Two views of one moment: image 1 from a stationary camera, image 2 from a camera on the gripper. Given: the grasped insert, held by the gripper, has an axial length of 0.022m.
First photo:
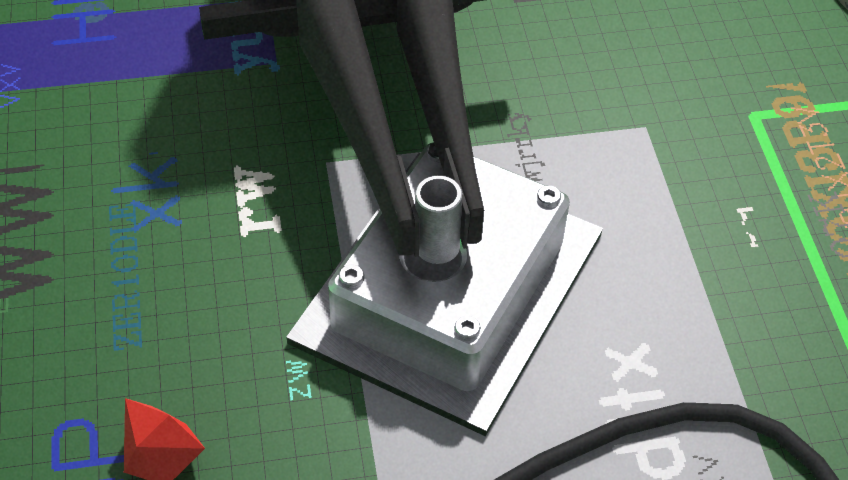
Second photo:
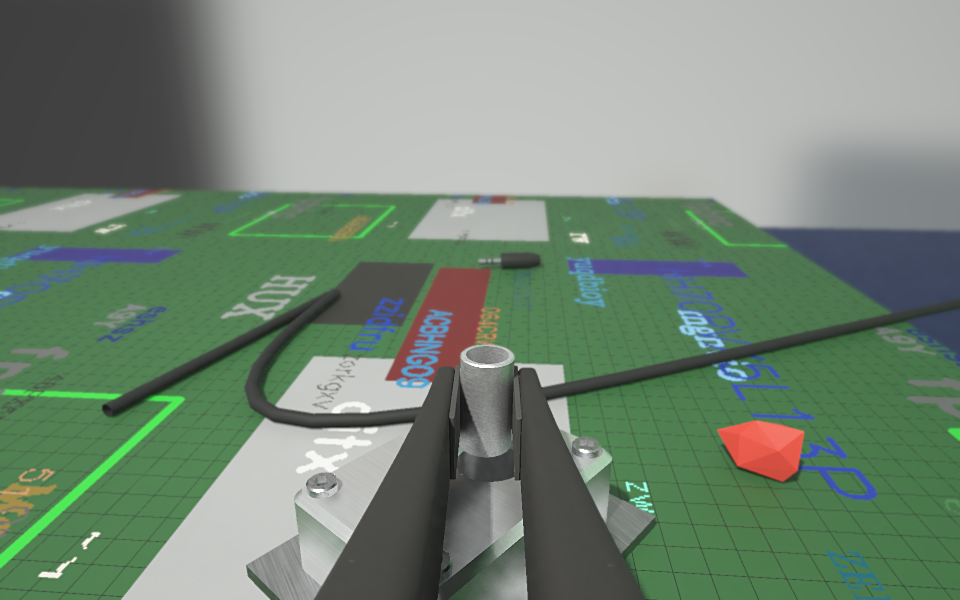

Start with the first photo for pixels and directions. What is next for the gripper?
It's lined up and straight, so guide it straight in.
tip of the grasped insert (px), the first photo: (437, 245)
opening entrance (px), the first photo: (433, 254)
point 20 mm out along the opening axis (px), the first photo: (435, 207)
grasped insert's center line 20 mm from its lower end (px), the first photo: (438, 198)
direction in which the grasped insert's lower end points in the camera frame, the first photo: [-0.01, 0.60, 0.80]
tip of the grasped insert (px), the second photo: (485, 442)
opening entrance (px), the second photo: (489, 457)
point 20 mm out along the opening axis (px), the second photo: (490, 381)
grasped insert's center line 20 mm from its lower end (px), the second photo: (487, 364)
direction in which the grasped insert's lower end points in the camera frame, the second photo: [-0.02, 0.94, 0.33]
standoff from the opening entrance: 3.9 mm
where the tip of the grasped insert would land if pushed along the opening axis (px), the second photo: (485, 456)
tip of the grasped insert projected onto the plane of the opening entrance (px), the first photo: (437, 254)
